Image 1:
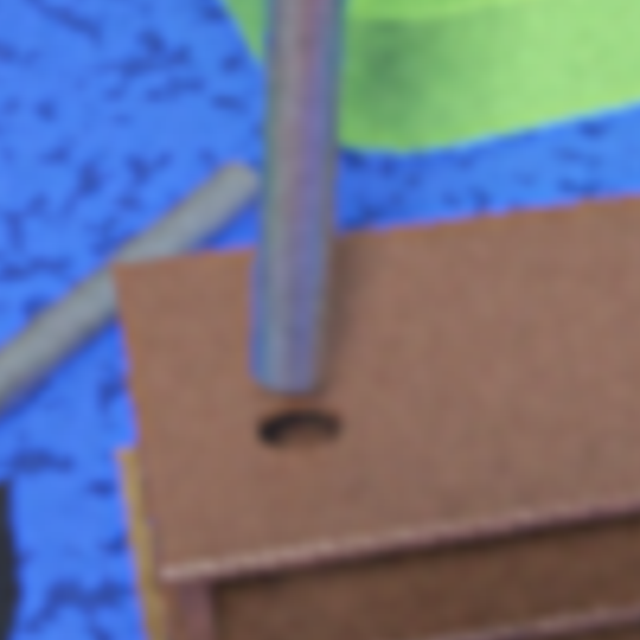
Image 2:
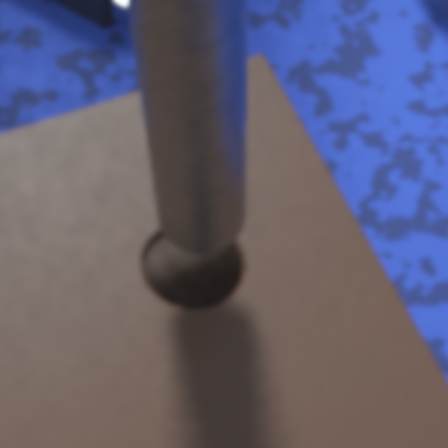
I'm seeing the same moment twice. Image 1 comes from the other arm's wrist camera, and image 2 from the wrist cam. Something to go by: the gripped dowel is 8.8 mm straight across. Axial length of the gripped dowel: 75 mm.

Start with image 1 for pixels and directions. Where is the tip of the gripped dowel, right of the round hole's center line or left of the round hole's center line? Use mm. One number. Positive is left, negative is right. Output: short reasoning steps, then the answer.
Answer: Tip at [288, 371], round hole at [298, 423]
Gap along the axis ≈ 8.2 mm
Pushed straight in, it lands at [292, 427]
Its miss has a component of 6.2 px left
Scale that way ≈ 8.54 px/mm
Offset = 6.2 / 8.54 = 0.7 mm
Final answer: 0.7
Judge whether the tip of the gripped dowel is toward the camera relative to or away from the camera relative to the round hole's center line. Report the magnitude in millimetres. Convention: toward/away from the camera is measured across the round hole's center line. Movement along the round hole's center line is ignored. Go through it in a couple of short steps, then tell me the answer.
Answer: Image 1: tip at [288, 371], round hole at [298, 423]
Image 2: tip at [201, 213], round hole at [193, 263]
Let g be the gap along the axis, d the offset away from image 1's camera, and s the offset to the right in image 1
s ≈ -0.7 mm
In image 1 it looks 6.1 mm out along the axis: 0.8 g + 0.59 d = 6.1
In image 2 it looks 5.1 mm out along the axis: 0.51 g - 0.8 d - 0.32 s = 5.1
Solving: g = 8.2 mm, d = -0.8 mm
Final answer: 0.8 mm toward
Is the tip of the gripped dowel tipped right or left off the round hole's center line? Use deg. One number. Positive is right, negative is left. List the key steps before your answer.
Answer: Tip at [288, 371]
30 mm back along its center line: [300, 131]
If it were straight, that would be at [269, 146]
The difference has a component of 32.4 px right
At about 9.18 px/mm, that's 32.4 / 9.18 = 3.5 mm
Its back end leans asin(3.5 / 30) = 7° that way, so its tip points left
Final answer: -7
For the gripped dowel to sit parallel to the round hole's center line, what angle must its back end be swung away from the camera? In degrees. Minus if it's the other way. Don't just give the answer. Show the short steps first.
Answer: Tip at [288, 371]
30 mm back along its center line: [300, 131]
If it were straight, that would be at [269, 146]
The difference has a component of 15.4 px away from the camera
At about 4.51 px/mm, that's 15.4 / 4.51 = 3.4 mm
Its back end leans asin(3.4 / 30) = 7° that way, so its tip points toward the camera
Final answer: -7
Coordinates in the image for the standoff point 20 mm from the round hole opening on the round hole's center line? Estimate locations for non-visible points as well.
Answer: [286, 281]
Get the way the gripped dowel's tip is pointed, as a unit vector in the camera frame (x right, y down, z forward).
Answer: [-0.08, 0.90, 0.43]
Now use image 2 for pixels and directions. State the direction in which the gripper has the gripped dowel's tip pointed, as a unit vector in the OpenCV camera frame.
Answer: [0.02, 0.36, 0.93]
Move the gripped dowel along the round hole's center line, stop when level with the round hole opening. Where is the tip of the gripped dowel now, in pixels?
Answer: [197, 255]
